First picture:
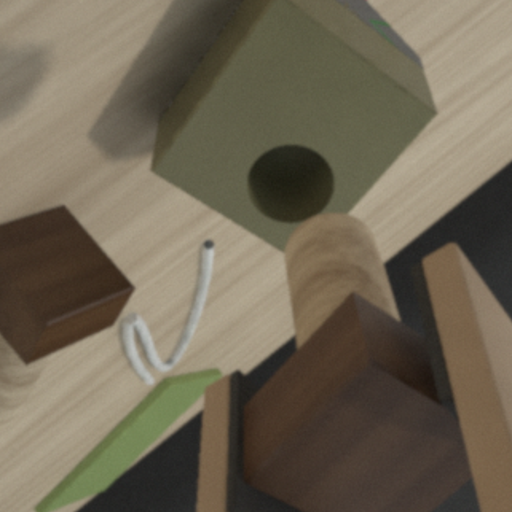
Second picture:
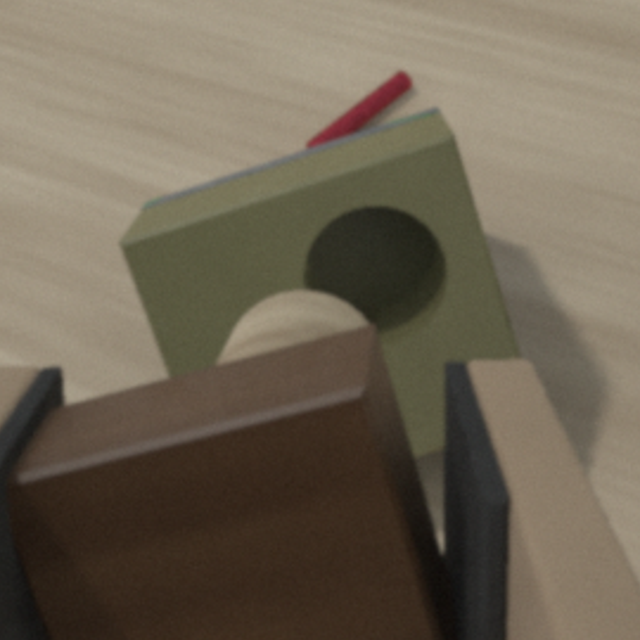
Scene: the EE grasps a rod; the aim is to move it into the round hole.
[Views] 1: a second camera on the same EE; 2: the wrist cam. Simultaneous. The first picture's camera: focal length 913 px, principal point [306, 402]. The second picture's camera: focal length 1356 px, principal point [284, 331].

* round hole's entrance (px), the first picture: [290, 185]
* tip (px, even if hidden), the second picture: [305, 363]

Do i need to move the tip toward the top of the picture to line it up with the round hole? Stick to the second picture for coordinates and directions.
yes

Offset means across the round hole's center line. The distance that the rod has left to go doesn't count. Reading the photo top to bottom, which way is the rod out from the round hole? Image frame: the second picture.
Toward the bottom
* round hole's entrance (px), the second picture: [375, 276]
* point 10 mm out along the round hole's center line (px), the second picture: [377, 294]
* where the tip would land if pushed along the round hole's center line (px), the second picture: [310, 286]
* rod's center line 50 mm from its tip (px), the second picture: [247, 560]
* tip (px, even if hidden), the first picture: [329, 249]
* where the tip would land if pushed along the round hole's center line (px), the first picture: [320, 159]

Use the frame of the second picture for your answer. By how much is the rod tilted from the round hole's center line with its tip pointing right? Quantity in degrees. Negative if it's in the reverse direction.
4.0

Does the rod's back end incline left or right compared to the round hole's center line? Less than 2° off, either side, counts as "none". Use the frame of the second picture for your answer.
left
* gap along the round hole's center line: 35.3 mm
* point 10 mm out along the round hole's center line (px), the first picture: [292, 208]
